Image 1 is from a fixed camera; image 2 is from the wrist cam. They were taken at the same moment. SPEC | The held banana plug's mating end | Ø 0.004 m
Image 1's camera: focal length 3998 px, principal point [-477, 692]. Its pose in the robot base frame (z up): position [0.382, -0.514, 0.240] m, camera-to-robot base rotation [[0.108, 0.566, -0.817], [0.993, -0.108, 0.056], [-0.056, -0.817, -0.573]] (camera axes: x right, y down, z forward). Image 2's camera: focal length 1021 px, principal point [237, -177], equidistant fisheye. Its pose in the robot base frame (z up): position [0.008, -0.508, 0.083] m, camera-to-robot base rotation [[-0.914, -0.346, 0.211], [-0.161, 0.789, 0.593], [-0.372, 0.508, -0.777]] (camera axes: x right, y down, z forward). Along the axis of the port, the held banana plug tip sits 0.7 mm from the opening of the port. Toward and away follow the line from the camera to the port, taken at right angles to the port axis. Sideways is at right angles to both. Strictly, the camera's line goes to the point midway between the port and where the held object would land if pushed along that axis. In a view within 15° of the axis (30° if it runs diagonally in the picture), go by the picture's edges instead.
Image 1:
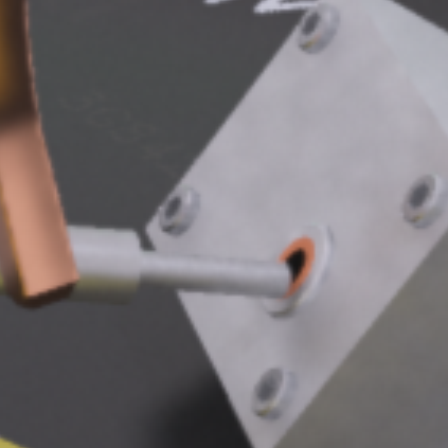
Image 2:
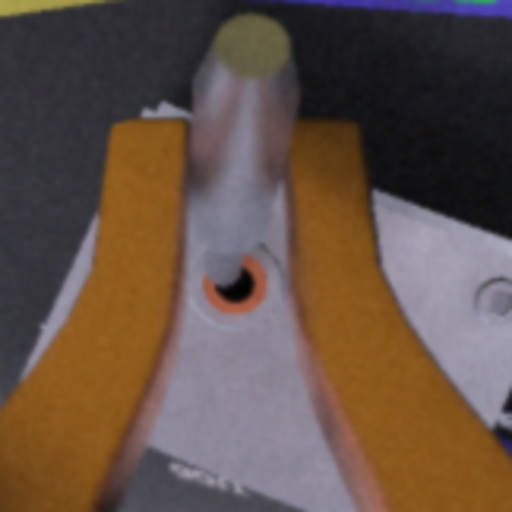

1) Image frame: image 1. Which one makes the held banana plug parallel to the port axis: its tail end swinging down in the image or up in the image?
Up

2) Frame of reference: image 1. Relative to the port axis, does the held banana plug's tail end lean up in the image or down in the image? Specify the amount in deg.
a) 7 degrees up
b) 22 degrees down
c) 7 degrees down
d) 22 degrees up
b

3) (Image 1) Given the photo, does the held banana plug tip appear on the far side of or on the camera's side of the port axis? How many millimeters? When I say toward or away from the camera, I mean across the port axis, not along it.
1 mm to the camera's side

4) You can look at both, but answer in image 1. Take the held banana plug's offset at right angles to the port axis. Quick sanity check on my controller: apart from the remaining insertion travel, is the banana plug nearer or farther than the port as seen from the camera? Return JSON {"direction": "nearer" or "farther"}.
{"direction": "nearer"}

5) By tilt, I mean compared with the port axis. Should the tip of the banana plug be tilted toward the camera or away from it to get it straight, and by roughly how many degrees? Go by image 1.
Away from the camera, 5°

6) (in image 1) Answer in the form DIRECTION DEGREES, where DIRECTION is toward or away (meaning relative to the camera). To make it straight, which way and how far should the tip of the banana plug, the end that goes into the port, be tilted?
away 5
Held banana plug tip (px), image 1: [286, 280]
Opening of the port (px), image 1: [292, 268]
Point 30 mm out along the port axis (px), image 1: [70, 148]
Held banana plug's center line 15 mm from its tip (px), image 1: [154, 270]
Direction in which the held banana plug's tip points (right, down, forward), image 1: [0.98, 0.05, 0.20]
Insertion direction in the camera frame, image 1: [0.85, 0.38, 0.37]
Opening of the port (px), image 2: [235, 284]
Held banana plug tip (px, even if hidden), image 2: [222, 270]
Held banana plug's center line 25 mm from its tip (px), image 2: [233, 192]
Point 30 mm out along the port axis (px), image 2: [206, 312]
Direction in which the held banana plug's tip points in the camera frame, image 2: [-0.05, 0.67, 0.74]
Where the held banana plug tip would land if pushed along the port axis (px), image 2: [223, 270]
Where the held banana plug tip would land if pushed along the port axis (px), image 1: [291, 283]
